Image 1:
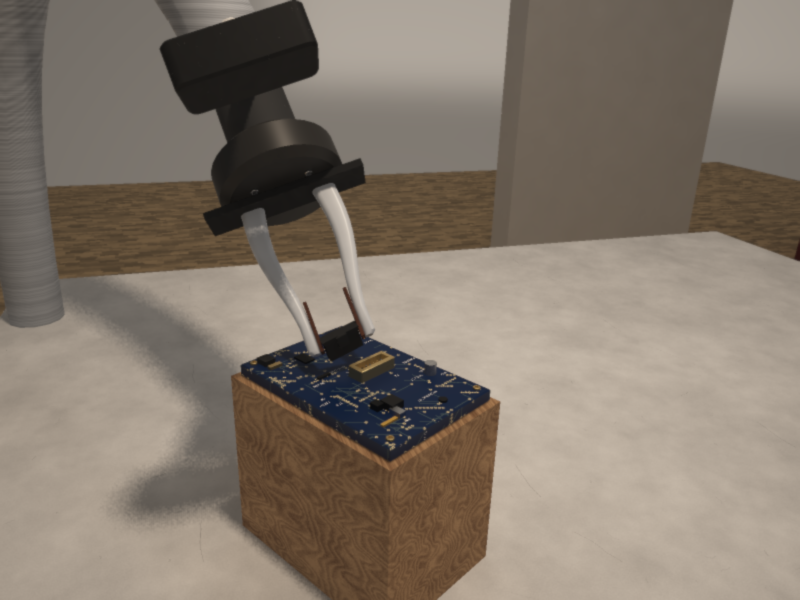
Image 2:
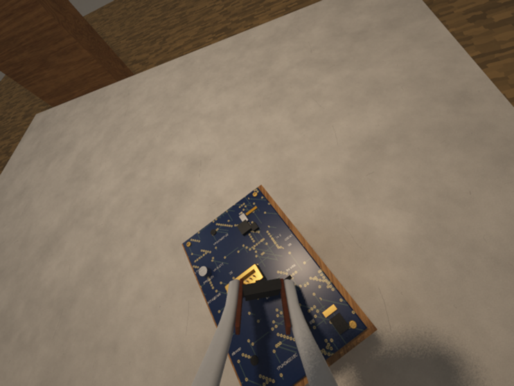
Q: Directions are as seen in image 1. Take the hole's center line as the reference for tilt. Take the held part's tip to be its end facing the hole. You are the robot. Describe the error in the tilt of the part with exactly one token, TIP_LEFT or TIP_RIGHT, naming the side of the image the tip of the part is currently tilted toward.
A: TIP_RIGHT
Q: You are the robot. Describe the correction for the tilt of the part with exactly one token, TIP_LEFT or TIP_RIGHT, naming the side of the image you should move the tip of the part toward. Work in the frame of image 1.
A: TIP_LEFT
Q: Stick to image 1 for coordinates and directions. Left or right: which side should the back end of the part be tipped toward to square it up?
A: Right
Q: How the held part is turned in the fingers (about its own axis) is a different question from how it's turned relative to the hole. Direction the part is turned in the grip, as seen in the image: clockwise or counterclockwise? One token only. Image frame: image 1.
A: counterclockwise
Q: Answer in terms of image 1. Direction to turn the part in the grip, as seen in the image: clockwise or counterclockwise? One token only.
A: clockwise
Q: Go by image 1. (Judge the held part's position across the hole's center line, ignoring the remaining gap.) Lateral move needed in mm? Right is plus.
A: 15.0 mm
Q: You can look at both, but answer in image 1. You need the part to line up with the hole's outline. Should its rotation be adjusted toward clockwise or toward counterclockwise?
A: It should be adjusted toward counterclockwise.
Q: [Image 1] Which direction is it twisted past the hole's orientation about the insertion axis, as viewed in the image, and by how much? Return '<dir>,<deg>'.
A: clockwise,21.2
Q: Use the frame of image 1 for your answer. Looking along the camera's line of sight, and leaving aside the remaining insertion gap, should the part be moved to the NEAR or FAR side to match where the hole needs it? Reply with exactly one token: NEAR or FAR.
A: NEAR
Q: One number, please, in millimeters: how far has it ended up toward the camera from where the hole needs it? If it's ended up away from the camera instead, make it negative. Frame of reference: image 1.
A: -4.4 mm
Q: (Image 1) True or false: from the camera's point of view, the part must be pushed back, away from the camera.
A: False
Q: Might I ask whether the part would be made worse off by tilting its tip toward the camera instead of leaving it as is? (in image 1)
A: No
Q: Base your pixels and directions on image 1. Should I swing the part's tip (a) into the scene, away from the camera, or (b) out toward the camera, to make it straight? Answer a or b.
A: b
